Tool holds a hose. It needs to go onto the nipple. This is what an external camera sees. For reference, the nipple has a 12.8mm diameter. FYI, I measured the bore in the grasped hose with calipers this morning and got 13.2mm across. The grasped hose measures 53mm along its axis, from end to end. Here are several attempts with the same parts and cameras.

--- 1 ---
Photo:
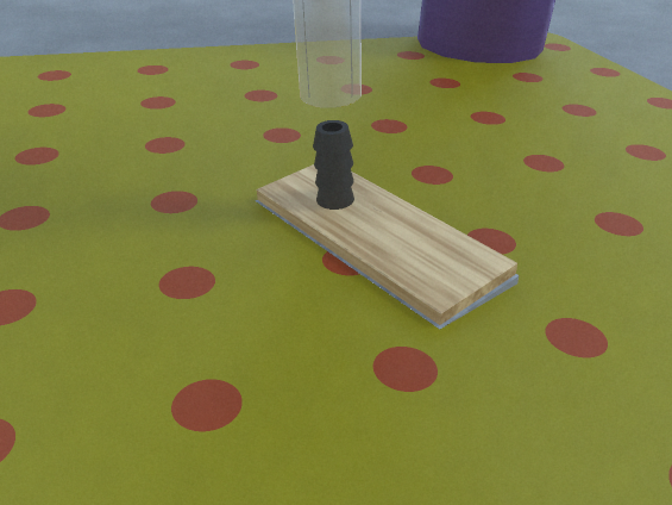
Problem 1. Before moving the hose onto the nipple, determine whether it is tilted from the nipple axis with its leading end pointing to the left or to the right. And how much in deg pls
0.0 degrees
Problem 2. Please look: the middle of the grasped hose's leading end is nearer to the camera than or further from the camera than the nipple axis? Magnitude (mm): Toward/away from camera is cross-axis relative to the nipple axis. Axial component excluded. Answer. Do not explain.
0.0 mm

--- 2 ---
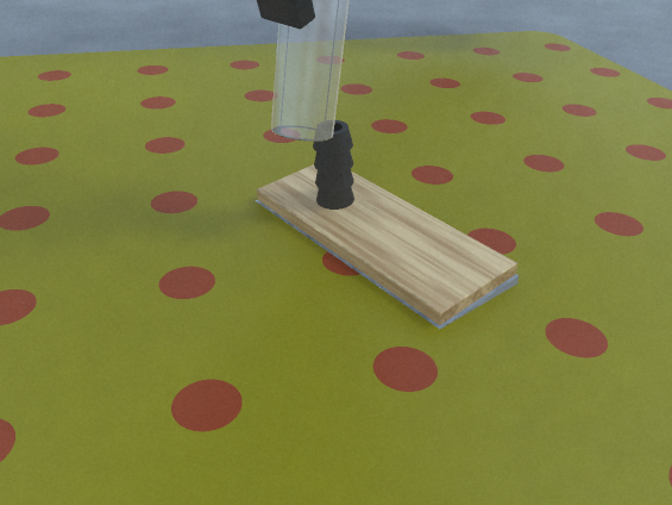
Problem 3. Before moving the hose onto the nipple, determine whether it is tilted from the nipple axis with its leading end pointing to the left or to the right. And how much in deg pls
Left, 9.5 degrees
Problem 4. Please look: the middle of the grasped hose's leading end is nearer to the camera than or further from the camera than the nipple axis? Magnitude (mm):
Nearer, 8.2 mm

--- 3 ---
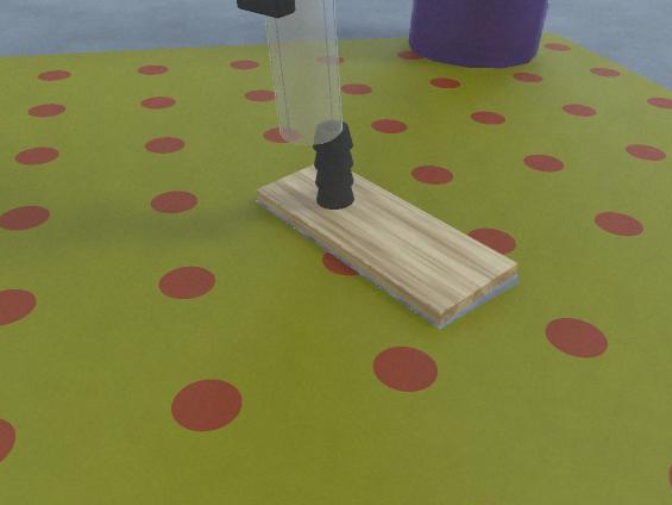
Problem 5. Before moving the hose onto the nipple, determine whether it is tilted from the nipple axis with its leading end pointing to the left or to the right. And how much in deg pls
Right, 1.6 degrees
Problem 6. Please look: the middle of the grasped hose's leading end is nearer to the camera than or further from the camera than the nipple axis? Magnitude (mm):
Nearer, 8.4 mm

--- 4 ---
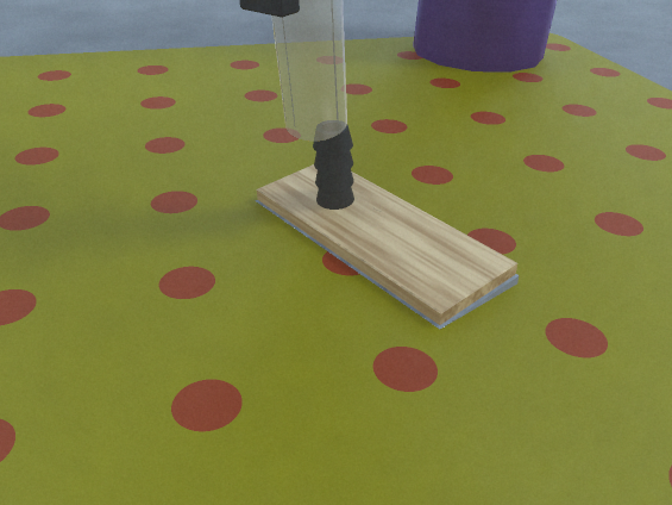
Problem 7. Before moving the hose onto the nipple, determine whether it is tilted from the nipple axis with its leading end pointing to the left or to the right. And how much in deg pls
Right, 1.0 degrees
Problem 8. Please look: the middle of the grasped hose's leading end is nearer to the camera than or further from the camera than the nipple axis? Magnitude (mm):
Nearer, 5.8 mm

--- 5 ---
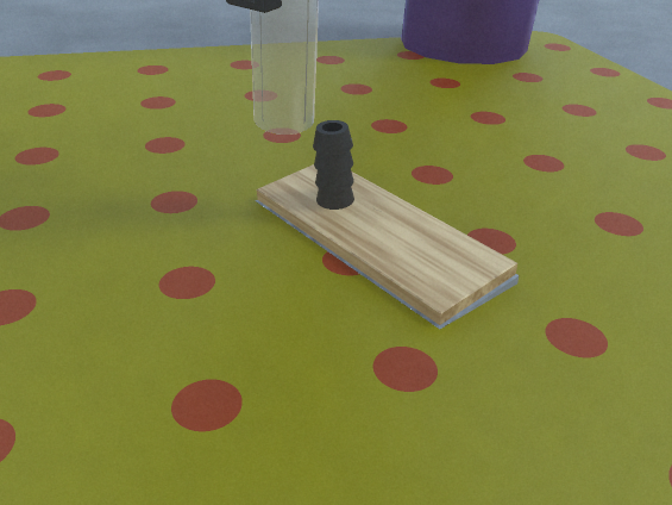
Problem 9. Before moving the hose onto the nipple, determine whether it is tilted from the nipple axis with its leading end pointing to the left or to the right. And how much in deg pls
Left, 5.2 degrees
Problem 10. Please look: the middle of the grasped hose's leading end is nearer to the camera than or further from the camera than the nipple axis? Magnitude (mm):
Further, 1.1 mm

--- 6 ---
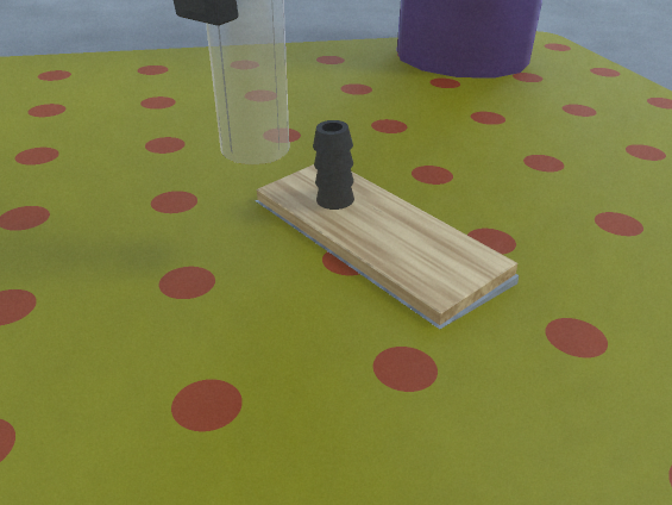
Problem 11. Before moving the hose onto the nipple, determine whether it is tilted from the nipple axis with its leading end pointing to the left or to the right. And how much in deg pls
Left, 2.8 degrees
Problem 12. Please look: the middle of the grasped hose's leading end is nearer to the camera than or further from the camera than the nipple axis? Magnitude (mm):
Nearer, 25.0 mm

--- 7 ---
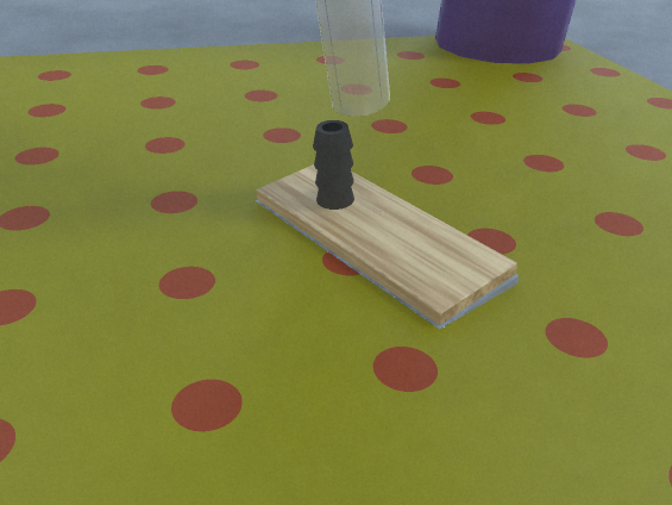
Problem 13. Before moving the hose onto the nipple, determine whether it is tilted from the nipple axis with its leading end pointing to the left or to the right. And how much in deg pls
Right, 6.1 degrees
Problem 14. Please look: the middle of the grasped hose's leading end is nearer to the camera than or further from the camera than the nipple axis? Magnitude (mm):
Further, 8.9 mm

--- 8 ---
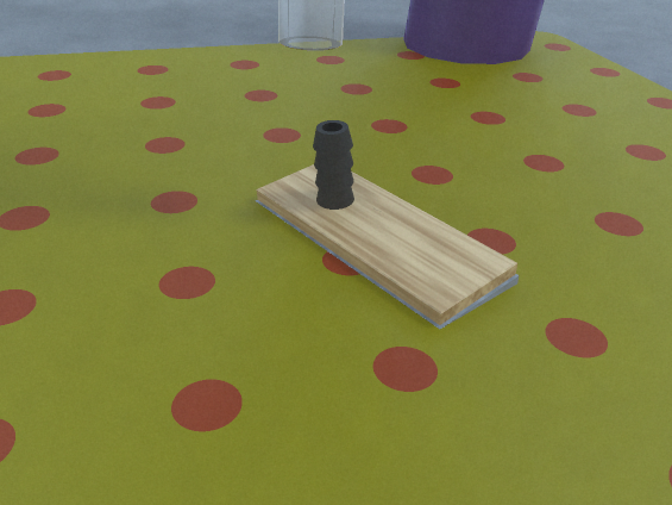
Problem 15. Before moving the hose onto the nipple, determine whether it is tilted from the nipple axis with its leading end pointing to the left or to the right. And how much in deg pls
Left, 5.0 degrees
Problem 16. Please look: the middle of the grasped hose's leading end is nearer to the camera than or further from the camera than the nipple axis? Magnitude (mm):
Further, 3.9 mm
